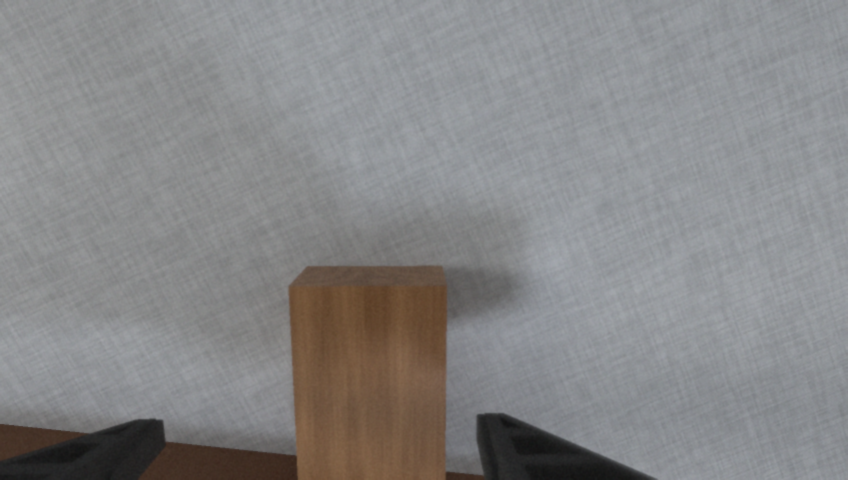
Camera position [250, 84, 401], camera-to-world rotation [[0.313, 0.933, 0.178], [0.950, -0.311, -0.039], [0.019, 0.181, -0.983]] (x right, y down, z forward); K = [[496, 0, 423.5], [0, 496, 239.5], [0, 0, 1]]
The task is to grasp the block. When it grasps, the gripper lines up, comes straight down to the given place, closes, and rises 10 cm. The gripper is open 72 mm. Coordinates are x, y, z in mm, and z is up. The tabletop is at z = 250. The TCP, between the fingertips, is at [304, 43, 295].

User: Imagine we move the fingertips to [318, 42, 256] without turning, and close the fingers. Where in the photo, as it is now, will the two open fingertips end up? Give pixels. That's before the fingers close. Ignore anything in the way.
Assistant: [240, 402] and [470, 399]

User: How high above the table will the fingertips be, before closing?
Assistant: 6 mm

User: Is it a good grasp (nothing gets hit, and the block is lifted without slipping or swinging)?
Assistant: Yes

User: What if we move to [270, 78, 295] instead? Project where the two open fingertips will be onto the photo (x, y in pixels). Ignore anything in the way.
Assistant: [252, 248] and [583, 244]
